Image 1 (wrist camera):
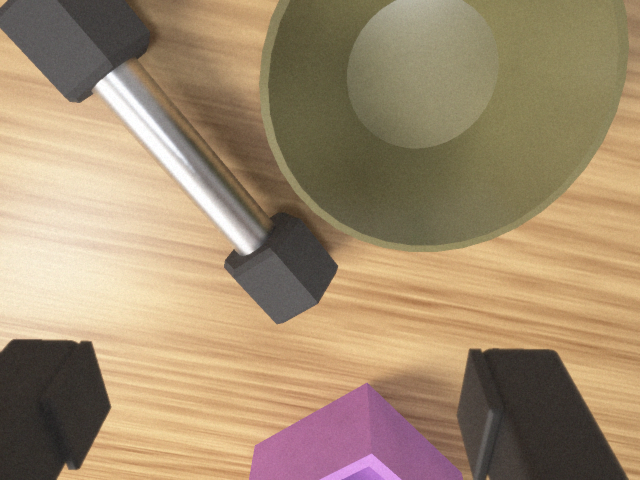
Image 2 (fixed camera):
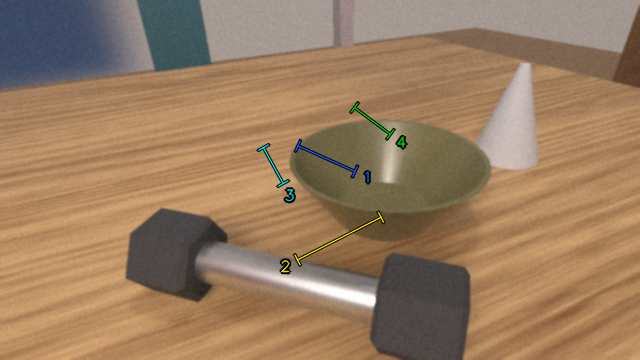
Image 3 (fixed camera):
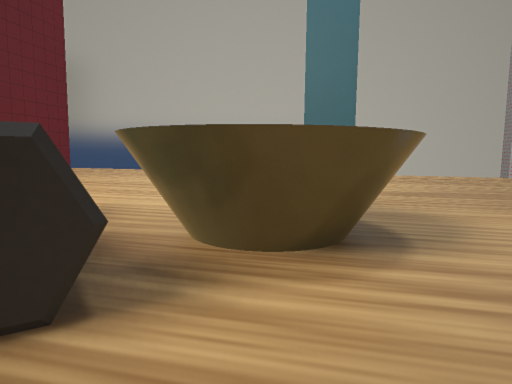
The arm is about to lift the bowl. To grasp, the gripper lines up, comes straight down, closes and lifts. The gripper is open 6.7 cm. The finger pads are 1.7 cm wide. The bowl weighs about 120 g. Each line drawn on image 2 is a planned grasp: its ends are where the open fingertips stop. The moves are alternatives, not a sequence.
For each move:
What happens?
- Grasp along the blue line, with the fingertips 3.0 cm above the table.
It swings in the fingers, since they grip too far from its center of mass.
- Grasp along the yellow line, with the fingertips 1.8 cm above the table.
A finger hits the dumbbell on the way in.
